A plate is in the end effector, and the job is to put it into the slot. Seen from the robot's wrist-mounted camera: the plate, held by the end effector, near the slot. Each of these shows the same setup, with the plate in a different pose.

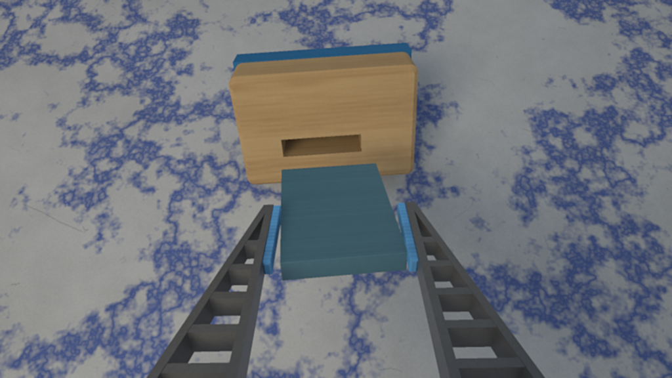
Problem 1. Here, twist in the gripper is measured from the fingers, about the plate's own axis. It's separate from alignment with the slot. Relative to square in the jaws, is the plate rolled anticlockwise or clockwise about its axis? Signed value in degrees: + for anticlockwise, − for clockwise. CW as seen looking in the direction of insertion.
0
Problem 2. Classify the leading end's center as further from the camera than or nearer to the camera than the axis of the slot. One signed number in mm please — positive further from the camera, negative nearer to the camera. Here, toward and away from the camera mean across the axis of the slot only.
-10
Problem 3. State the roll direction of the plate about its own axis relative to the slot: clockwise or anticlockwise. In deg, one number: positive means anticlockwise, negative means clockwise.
-2

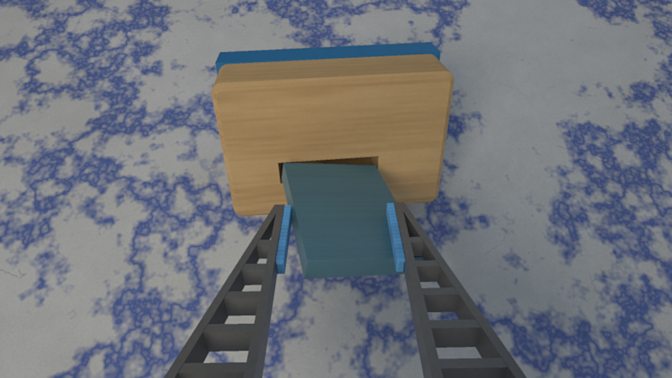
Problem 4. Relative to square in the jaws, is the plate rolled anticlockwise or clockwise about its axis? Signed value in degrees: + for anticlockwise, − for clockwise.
-11
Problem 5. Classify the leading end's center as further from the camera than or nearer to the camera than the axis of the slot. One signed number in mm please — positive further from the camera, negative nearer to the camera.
-1
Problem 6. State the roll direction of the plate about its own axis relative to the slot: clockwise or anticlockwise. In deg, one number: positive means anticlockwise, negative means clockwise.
-11

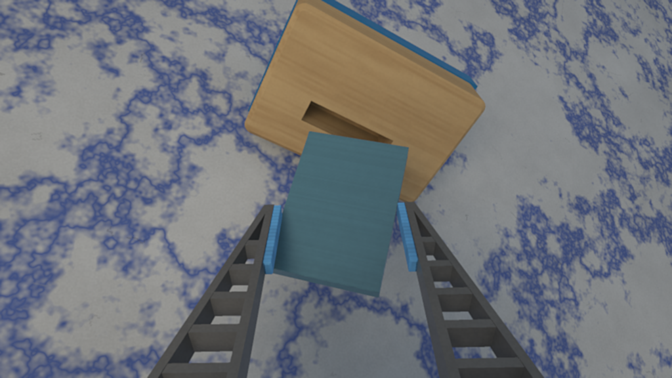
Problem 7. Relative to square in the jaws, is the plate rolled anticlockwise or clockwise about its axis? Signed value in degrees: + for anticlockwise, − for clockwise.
+4
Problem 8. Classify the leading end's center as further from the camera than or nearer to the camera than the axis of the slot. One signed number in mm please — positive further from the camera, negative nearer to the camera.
-6
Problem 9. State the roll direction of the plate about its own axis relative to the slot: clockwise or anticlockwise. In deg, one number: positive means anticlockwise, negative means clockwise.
+29
